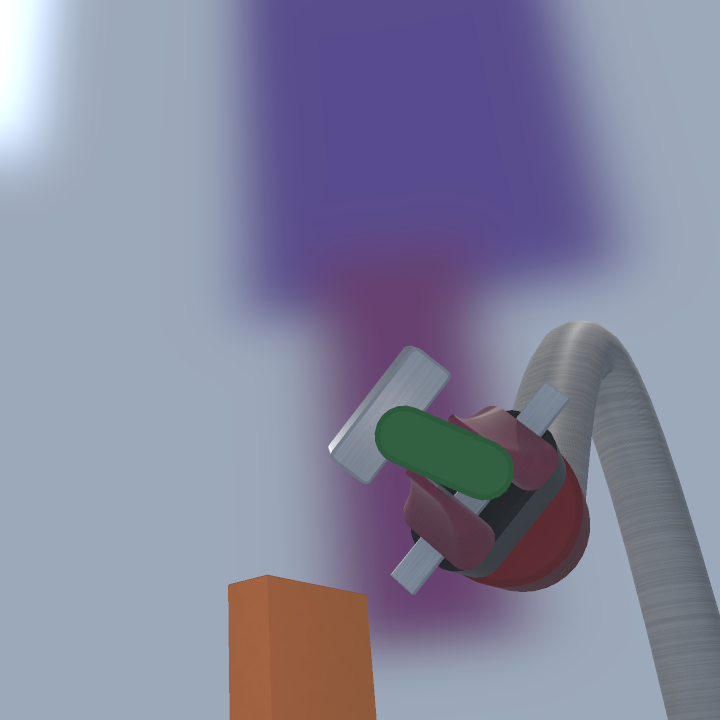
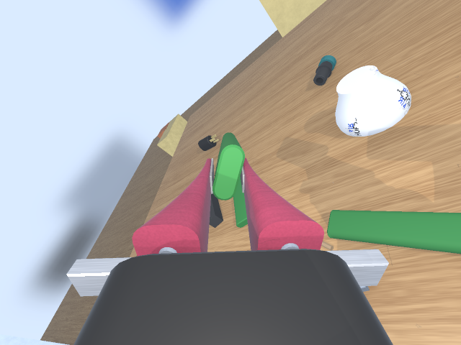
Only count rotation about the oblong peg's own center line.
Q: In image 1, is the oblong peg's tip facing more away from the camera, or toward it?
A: toward
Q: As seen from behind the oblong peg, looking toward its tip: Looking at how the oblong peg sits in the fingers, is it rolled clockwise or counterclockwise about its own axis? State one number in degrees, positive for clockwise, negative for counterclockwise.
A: +16
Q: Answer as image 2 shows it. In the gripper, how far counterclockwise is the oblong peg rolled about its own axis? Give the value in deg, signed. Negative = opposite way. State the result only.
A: -16
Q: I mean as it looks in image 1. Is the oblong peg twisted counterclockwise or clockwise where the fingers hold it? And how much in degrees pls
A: 16° counterclockwise
